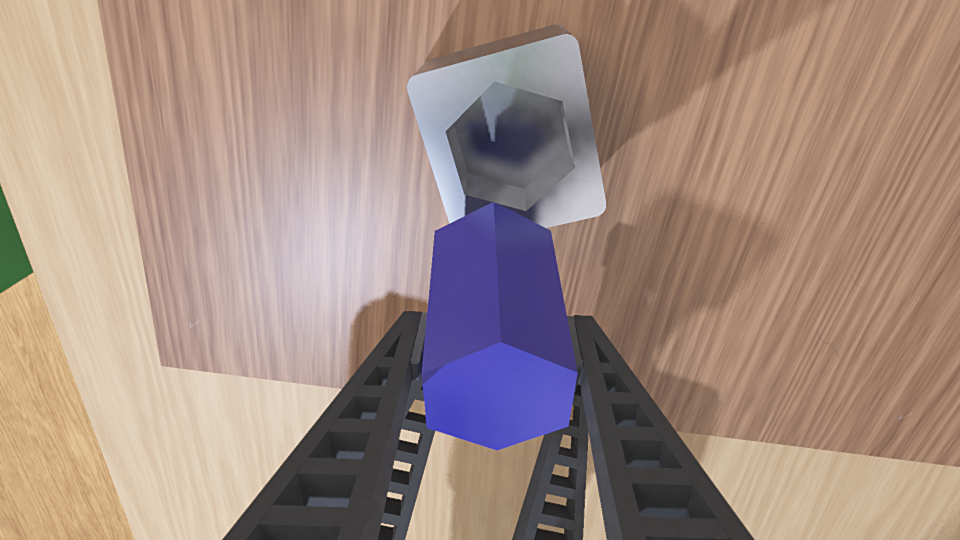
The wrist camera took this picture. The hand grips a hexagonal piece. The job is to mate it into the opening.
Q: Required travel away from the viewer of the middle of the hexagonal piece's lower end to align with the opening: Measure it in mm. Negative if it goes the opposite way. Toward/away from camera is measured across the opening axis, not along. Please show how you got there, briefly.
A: Leading end at (492, 257), opening at (511, 149)
Gap along the axis ≈ 17.1 mm
Pushed straight in, it lands at (493, 232)
Its miss has a component of 82.9 px away from the viewer
Scale that way ≈ 3.14 px/mm
Offset = 82.9 / 3.14 = 26.4 mm
Answer: -26.4

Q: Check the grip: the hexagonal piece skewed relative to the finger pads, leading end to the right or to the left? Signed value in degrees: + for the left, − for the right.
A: 3

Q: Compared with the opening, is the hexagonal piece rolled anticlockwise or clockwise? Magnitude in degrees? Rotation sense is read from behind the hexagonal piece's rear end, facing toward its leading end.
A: clockwise, 15°

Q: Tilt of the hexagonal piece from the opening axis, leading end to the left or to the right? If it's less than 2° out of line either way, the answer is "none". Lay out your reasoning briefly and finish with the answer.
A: Leading end at (492, 257)
50 mm back along its center line: (498, 398)
If it were straight, that would be at (487, 365)
The difference has a component of 11.4 px to the right
At about 4.71 px/mm, that's 11.4 / 4.71 = 2.4 mm
Its rear end leans asin(2.4 / 50) = 3° that way, so its leading end points to the left
Answer: left

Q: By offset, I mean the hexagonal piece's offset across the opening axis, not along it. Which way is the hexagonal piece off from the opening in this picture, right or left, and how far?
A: Left, 4.9 mm

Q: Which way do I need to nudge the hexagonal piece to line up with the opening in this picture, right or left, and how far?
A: Right, 4.9 mm

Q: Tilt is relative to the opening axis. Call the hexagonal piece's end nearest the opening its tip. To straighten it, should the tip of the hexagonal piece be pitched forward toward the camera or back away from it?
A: The tip should be pitched back away from the camera.

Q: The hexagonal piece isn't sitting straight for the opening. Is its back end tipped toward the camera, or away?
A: Away

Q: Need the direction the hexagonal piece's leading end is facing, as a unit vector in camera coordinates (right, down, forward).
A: [-0.02, -0.64, 0.77]

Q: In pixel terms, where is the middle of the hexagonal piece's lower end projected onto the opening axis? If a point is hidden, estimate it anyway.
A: (511, 168)

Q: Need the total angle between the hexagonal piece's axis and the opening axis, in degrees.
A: 11°
